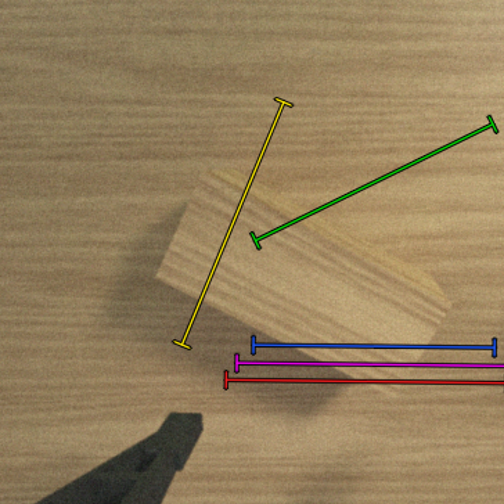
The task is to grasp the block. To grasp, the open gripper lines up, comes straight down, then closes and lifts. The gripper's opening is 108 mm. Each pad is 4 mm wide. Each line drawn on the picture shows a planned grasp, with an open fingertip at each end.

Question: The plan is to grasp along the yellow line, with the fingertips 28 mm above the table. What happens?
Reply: It's held firmly, and lifts cleanly.
